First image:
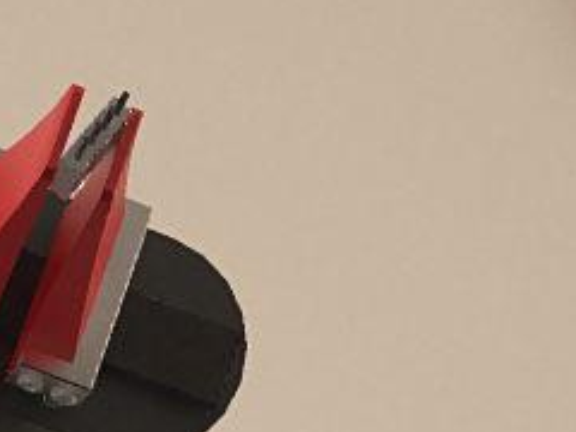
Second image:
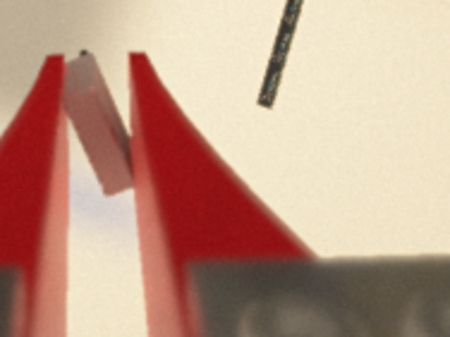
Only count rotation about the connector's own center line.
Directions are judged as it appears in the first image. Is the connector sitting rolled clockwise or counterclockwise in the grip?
clockwise

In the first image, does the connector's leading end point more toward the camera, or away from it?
toward

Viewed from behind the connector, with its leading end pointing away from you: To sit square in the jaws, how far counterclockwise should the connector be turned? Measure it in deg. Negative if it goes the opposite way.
-21

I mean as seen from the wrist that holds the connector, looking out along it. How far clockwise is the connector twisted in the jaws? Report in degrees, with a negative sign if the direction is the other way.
-21

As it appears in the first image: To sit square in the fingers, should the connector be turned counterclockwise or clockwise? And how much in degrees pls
counterclockwise, 21°
